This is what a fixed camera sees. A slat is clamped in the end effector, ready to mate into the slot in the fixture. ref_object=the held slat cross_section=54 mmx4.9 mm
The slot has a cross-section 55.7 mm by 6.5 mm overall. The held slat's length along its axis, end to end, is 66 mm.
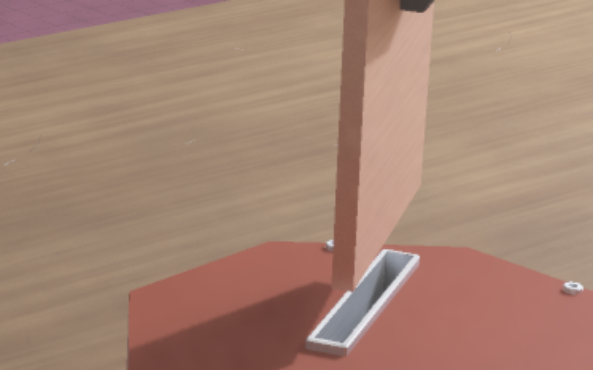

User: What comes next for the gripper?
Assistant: Tilt the slat's rear end 6.8 deg to the far side, pivoting on its lower end. Move the slat 1.4 mm left and 5.0 mm to the near side. Then guide it straight in.
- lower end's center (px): [377, 235]
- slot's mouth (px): [365, 294]
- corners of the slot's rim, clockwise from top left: [386, 250], [413, 255], [342, 342], [313, 337]
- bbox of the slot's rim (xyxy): [313, 250, 413, 342]
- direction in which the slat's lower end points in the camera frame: [0.03, 0.82, 0.57]
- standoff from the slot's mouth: 12.5 mm
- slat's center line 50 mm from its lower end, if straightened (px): [399, 15]
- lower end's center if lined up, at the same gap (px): [370, 242]
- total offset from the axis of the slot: 5.2 mm
